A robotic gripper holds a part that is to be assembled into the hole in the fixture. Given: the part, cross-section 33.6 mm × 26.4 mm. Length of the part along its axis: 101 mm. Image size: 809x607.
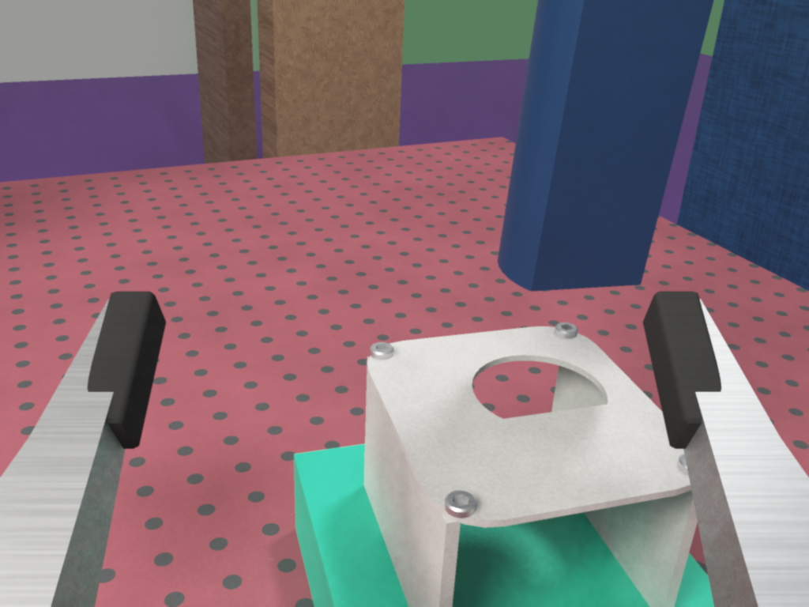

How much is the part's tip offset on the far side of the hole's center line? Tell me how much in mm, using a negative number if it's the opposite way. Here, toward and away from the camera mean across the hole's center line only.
+2.6

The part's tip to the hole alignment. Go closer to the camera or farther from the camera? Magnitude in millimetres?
2.6 mm closer

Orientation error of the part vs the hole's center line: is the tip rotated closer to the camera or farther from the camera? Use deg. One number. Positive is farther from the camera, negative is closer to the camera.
+1

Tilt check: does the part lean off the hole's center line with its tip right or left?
left

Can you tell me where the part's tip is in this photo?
(568, 268)

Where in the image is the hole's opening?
(539, 389)

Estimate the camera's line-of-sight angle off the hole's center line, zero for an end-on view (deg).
58

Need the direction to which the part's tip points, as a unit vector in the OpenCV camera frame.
[-0.08, 0.87, 0.49]

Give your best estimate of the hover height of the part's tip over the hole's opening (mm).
32.7

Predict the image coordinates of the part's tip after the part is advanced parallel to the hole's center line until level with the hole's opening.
(550, 385)

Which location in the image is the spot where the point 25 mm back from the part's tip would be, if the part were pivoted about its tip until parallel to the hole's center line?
(584, 165)

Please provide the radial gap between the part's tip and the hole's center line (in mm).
3.8
